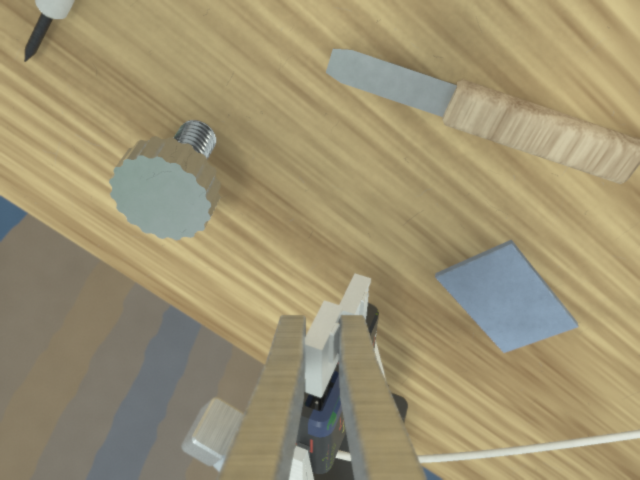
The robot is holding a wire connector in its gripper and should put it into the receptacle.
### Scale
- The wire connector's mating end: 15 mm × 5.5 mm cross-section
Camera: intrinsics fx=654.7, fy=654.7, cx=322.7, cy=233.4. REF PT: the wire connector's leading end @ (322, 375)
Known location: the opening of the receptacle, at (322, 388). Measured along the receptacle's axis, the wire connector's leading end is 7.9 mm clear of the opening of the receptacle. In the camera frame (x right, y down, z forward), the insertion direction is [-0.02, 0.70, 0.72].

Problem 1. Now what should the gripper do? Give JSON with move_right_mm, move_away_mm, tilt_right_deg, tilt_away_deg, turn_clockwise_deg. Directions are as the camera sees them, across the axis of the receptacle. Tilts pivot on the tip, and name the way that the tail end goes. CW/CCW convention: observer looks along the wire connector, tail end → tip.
{"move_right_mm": 0.0, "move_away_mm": 0.1, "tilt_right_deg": 0, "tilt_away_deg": 0, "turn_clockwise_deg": 0}
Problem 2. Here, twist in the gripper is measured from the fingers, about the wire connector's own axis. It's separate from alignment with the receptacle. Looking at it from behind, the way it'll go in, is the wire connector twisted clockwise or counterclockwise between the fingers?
clockwise
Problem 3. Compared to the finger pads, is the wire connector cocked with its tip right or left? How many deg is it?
Left, 1°
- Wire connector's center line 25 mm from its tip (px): (323, 328)
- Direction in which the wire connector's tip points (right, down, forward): [-0.01, 0.70, 0.72]
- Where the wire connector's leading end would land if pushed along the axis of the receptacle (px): (321, 388)
